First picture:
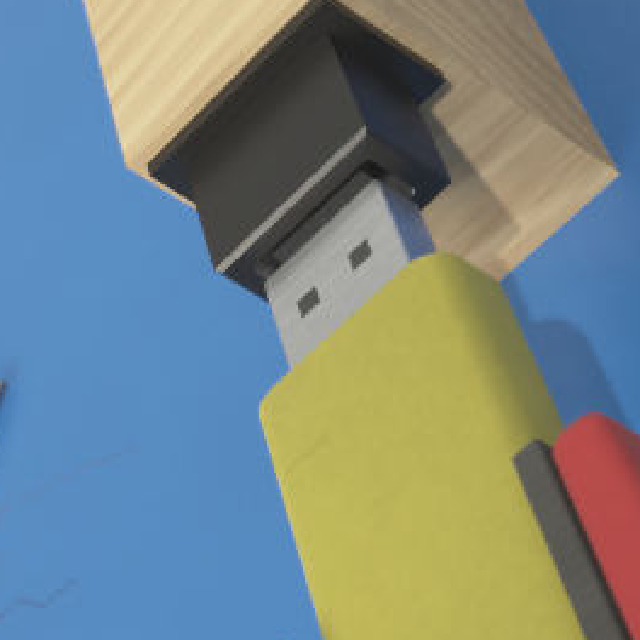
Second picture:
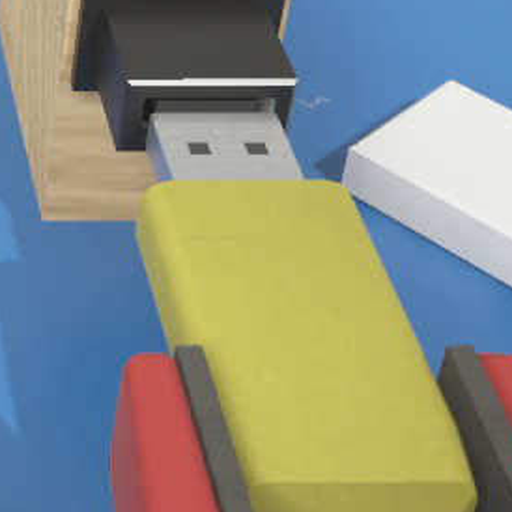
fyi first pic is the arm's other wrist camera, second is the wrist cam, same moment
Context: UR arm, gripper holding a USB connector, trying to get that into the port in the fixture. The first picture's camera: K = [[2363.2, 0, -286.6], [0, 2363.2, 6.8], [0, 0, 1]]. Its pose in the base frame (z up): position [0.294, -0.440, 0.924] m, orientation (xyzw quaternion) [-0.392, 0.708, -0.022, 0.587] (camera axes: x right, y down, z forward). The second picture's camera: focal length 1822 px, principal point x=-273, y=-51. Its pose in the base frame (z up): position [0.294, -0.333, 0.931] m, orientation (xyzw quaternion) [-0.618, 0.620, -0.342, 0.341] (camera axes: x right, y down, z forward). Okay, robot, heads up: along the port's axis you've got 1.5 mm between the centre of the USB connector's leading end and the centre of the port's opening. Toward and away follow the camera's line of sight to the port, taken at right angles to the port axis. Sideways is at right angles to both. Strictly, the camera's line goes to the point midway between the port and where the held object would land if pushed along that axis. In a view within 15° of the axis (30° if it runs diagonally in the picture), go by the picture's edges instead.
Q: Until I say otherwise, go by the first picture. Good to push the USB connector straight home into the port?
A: Yes. It's lined up and straight, so push it straight in.
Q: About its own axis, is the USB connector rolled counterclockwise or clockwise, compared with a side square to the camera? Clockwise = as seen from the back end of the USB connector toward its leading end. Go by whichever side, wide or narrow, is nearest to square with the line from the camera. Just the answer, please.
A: Counterclockwise
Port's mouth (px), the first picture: x=332, y=230
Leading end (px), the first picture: x=339, y=244
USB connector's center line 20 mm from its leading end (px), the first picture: x=406, y=428
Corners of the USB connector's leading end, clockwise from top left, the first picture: x=261, y=282, x=374, y=175, x=419, y=205, x=306, y=309
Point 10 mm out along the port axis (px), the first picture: x=364, y=316
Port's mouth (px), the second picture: x=206, y=118
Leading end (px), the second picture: x=210, y=130
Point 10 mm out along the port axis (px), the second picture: x=231, y=185
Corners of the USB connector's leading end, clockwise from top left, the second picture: x=150, y=111, x=276, y=111, x=269, y=148, x=144, y=148
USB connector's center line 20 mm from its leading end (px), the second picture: x=263, y=271
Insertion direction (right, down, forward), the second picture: [0.00, -0.53, 0.85]
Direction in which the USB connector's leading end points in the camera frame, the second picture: [0.00, -0.53, 0.85]
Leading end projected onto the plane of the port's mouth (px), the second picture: x=206, y=120
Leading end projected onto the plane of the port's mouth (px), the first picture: x=335, y=231
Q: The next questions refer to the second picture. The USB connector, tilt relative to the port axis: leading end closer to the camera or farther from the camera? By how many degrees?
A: 0 deg
